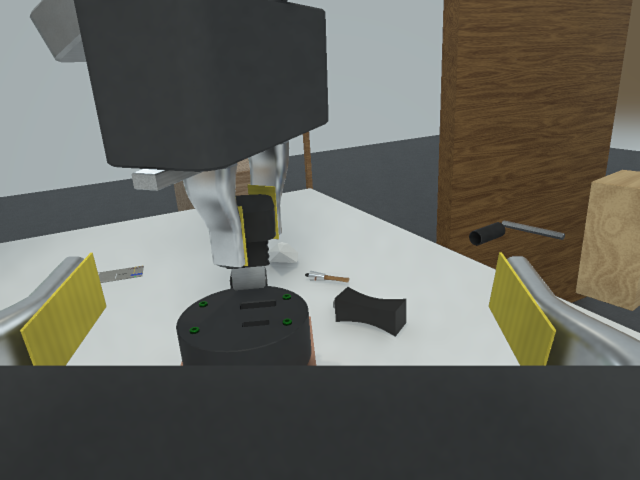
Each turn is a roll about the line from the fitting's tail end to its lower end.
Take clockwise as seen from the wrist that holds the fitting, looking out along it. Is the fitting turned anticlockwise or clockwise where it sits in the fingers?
Anticlockwise

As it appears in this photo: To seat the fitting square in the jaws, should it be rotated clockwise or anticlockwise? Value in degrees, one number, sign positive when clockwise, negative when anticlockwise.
31

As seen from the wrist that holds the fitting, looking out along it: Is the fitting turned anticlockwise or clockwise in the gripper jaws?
Anticlockwise
